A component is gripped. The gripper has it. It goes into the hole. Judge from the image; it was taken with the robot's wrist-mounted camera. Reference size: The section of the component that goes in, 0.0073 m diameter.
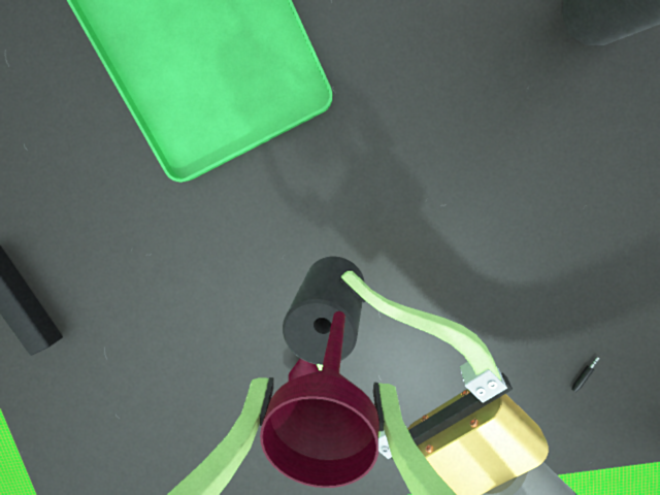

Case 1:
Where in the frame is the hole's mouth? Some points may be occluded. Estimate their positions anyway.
(322, 325)

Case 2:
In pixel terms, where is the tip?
(339, 316)

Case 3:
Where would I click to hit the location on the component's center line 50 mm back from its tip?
(328, 385)

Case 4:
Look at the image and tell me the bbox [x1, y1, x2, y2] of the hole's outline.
[313, 317, 331, 333]

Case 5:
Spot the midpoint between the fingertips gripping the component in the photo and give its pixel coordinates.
(323, 384)

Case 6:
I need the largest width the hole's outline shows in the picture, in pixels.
19 px

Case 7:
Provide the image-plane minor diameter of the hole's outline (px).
16 px

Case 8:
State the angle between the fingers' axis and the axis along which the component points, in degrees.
5.4 degrees

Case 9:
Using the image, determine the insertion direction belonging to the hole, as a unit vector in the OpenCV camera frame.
[0.15, -0.34, 0.93]

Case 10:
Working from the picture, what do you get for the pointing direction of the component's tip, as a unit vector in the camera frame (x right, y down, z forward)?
[0.11, -0.35, 0.93]

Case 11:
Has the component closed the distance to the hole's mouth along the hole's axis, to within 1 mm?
no

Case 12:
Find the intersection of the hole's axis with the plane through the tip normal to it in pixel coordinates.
(320, 331)

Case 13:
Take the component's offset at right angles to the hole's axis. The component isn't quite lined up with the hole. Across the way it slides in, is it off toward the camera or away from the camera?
toward

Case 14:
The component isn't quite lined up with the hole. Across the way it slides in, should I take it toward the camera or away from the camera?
away

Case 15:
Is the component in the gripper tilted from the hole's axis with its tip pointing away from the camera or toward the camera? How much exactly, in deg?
toward, 0.1 degrees

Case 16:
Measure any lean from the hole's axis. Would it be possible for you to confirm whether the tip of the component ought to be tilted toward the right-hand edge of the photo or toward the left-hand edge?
It ought to be tilted toward the right-hand edge.

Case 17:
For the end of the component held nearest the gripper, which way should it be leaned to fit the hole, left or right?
left
